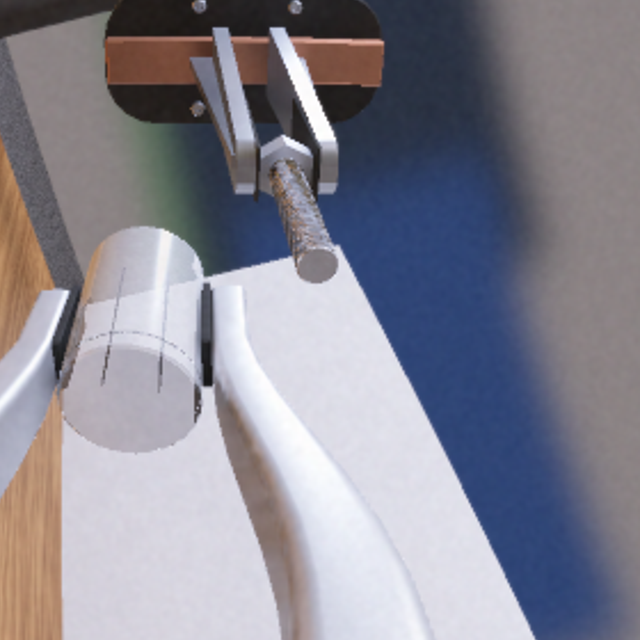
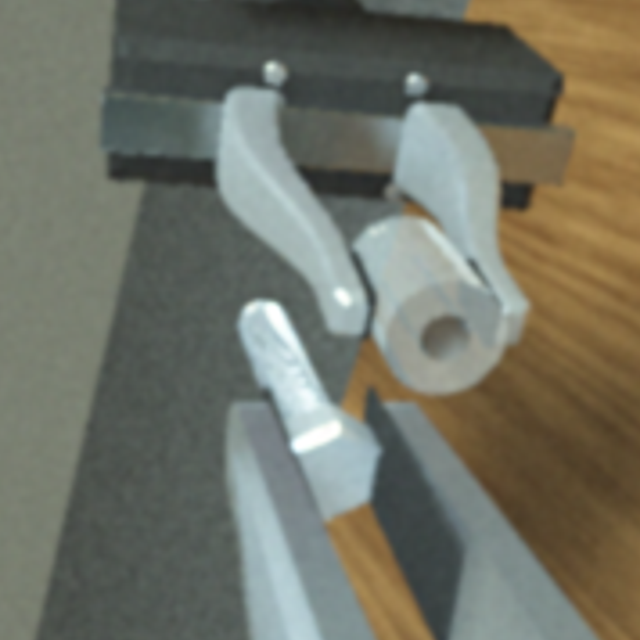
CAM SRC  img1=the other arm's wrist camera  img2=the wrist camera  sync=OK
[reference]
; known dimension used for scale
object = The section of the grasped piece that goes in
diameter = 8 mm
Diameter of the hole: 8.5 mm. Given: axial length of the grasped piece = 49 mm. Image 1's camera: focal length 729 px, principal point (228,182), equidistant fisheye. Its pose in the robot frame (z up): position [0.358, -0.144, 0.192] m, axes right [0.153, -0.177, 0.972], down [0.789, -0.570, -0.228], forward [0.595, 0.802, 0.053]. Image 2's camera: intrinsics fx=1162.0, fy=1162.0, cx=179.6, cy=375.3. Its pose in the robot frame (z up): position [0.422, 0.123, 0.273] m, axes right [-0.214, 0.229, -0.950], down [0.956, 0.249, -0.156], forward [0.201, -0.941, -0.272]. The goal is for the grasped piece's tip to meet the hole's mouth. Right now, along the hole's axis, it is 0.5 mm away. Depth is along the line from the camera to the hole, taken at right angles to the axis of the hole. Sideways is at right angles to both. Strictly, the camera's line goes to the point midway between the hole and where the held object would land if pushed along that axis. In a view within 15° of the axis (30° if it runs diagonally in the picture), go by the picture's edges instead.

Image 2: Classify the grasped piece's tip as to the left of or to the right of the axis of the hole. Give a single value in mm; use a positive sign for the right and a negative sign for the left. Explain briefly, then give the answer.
Tip at (263,323), hole at (445,338)
Gap along the axis ≈ 0.5 mm
Pushed straight in, it lands at (262,322)
Its miss has a component of 156.0 px to the left
Scale that way ≈ 6.21 px/mm
Offset = 156.0 / 6.21 = 25.1 mm
=> -25.1
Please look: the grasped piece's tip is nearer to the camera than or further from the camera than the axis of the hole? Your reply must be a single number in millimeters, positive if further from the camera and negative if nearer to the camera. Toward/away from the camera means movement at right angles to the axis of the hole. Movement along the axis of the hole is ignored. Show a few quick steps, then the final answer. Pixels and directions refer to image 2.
Image 2: tip at (263,323), hole at (445,338)
Image 1: tip at (317,266), hole at (145,277)
Let g be the gap along the axis, d the offset away from image 2's camera, and s the offset to the right in image 2
s ≈ -25.1 mm
In image 2 it looks -17.8 mm out along the axis: 0.48 g + 0.87 d + 0.12 s = -17.8
In image 1 it looks 6.0 mm out along the axis: 0.53 g - 0.79 d + 0.32 s = 6.0
Solving: g = 0.6 mm, d = -17.3 mm
=> -17.3
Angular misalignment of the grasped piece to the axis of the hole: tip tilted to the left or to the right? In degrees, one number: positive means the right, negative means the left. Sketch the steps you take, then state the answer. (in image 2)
Tip at (263,323)
30 mm back along its center line: (299,408)
If it were straight, that would be at (291,408)
The difference has a component of 7.7 px to the right
At about 7.26 px/mm, that's 7.7 / 7.26 = 1.1 mm
Its rear end leans asin(1.1 / 30) = 2° that way, so its tip points to the left
=> -2
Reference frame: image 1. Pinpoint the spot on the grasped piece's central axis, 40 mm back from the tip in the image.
(286,176)
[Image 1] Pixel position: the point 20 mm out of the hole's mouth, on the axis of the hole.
(153,225)
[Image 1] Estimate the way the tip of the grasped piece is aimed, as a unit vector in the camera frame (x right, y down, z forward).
[0.07, 0.41, -0.91]
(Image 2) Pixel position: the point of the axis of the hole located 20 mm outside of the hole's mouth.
(481,392)
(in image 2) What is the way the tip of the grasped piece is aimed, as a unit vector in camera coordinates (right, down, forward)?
[-0.11, -0.43, 0.90]
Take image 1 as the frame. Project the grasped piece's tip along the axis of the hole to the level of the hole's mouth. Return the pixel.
(318,267)
